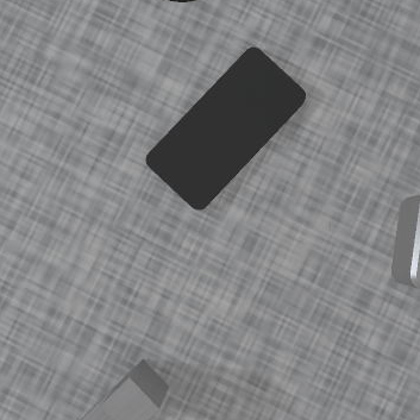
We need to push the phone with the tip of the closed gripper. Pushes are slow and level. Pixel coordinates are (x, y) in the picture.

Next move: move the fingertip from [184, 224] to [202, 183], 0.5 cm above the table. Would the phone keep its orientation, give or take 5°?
Yes
